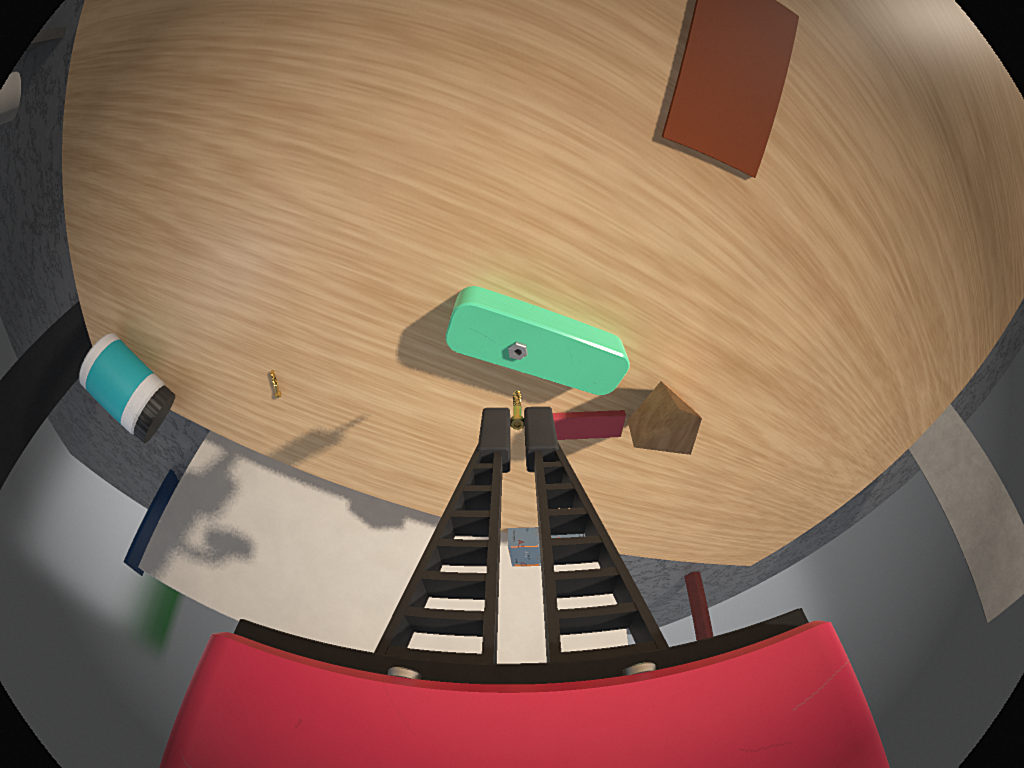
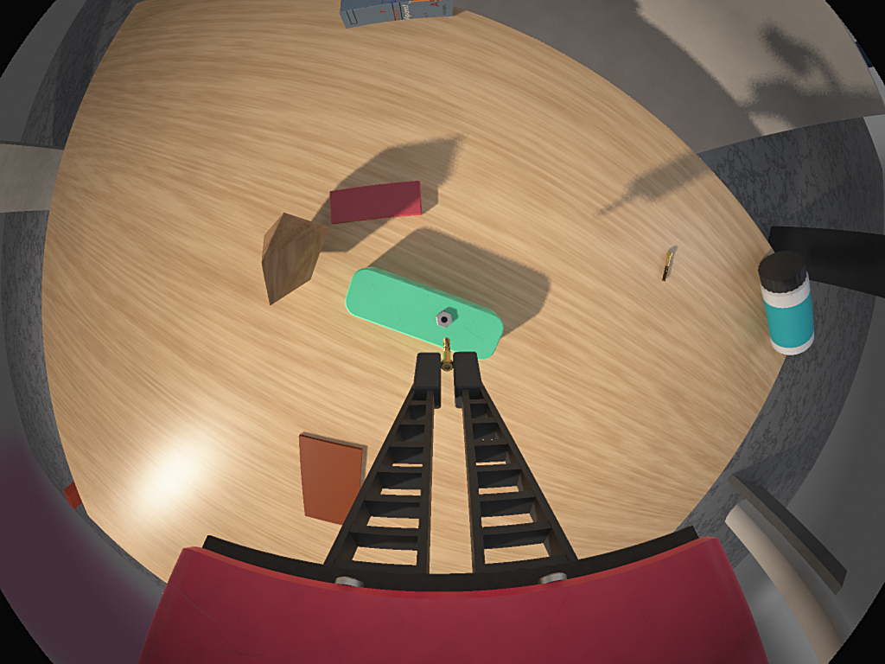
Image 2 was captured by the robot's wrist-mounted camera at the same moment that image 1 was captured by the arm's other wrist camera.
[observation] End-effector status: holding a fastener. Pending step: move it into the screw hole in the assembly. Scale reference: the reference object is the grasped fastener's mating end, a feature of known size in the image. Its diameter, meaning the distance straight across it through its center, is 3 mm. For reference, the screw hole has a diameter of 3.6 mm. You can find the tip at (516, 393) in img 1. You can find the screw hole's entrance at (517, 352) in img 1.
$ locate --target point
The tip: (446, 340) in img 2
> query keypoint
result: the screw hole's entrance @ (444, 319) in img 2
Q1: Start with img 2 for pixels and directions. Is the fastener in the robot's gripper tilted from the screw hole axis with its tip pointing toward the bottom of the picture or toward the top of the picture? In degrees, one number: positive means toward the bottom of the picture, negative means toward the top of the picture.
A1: -13.2

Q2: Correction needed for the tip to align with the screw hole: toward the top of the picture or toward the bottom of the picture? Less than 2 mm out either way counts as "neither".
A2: up

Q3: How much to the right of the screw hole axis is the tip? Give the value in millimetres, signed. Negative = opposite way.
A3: 0.4
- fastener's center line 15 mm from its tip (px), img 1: (517, 415)
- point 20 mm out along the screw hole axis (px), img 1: (517, 381)
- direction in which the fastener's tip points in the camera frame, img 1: [0.01, -0.46, 0.89]
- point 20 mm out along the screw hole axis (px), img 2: (445, 328)
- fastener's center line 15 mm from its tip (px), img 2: (447, 358)
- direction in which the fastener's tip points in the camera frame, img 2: [0.01, -0.46, 0.89]
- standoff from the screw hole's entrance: 30.0 mm
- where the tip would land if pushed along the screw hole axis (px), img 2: (444, 324)
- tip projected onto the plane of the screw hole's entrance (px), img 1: (517, 347)

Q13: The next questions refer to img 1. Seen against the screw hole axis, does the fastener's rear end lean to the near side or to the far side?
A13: near side
